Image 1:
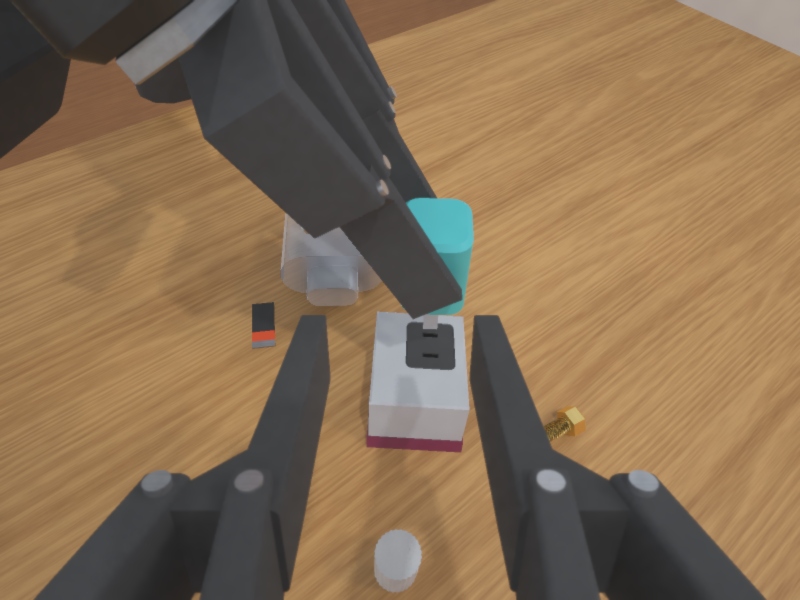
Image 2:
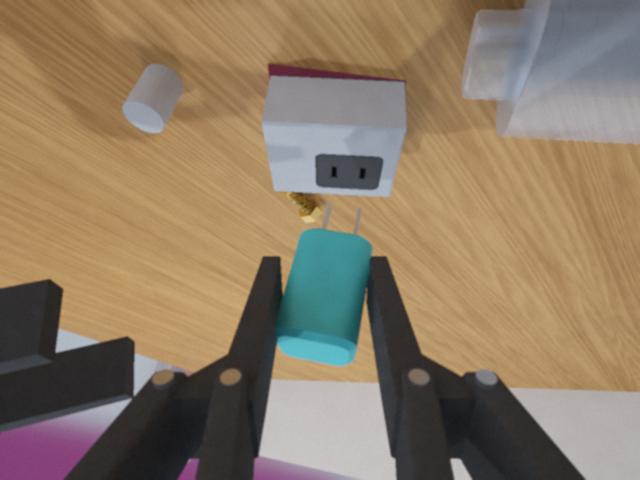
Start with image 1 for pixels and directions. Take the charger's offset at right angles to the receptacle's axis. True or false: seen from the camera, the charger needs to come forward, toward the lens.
False
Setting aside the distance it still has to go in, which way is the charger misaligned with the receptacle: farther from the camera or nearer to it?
Nearer
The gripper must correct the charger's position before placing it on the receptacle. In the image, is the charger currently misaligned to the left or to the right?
To the left
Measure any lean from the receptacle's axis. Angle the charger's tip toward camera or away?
toward
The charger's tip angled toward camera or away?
away
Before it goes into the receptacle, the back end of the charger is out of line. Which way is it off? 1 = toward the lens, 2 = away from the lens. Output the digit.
1
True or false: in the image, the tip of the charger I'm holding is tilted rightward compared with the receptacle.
True
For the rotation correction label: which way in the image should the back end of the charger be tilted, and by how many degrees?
Right, 2°
